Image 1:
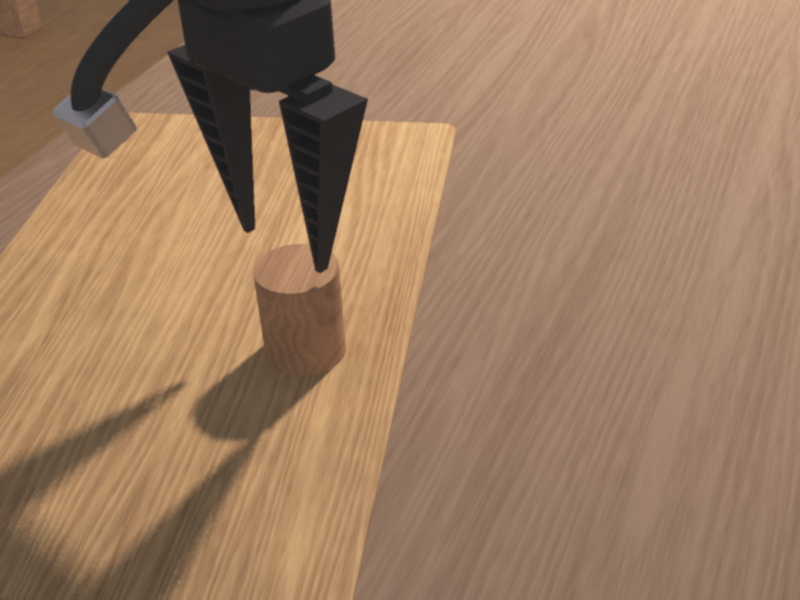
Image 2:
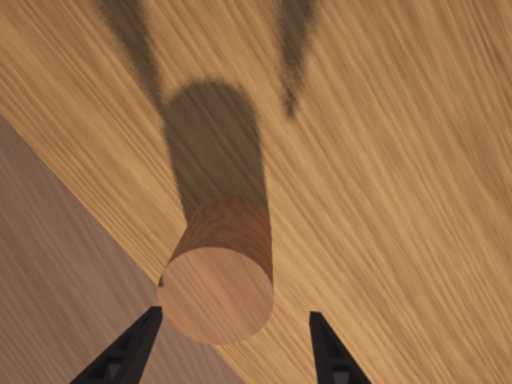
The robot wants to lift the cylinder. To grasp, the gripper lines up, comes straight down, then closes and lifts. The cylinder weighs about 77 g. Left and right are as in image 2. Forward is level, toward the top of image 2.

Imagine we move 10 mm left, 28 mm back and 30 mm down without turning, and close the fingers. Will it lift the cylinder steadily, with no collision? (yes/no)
no

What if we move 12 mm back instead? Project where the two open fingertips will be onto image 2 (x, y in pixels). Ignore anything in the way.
(165, 335) and (307, 340)

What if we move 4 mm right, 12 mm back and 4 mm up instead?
(171, 343) and (317, 348)
